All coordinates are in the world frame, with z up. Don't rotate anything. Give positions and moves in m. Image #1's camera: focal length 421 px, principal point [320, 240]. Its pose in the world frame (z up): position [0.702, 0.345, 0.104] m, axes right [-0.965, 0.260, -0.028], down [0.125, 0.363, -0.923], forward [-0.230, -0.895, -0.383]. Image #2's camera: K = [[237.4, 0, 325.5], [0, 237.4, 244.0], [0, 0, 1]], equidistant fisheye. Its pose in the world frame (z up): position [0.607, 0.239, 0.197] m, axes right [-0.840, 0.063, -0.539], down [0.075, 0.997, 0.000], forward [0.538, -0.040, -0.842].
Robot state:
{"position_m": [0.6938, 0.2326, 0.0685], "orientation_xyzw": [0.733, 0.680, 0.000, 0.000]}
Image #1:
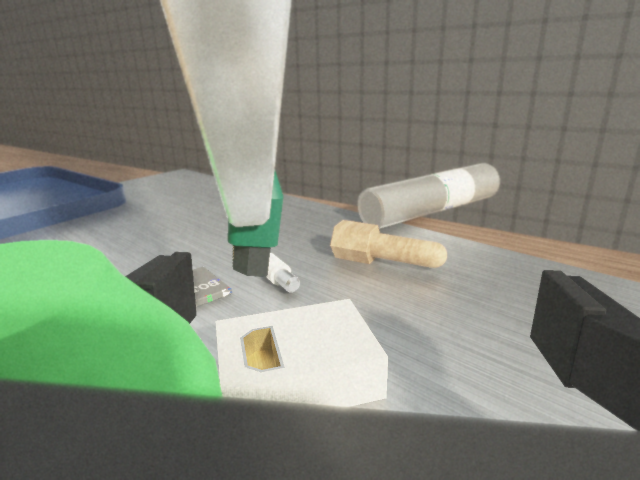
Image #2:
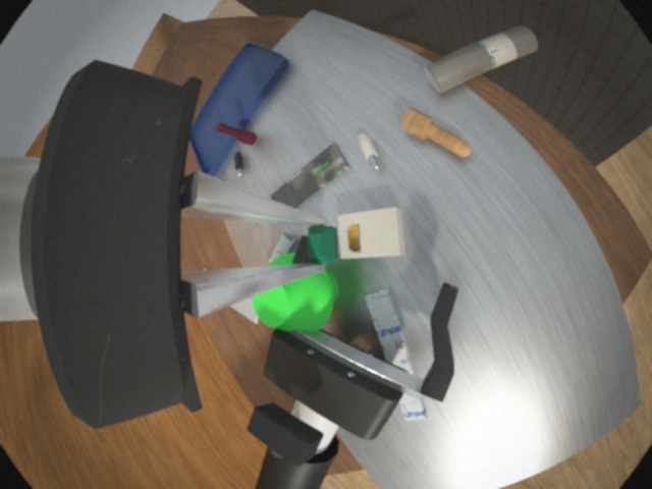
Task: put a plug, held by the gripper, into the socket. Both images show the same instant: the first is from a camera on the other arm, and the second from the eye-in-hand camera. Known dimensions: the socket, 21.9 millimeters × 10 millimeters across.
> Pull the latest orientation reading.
[0.733, 0.680, 0.000, 0.000]

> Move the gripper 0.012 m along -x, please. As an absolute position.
[0.6818, 0.2326, 0.0685]

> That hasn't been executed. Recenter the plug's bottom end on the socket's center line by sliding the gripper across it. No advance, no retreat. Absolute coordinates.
[0.6928, 0.2288, 0.0685]
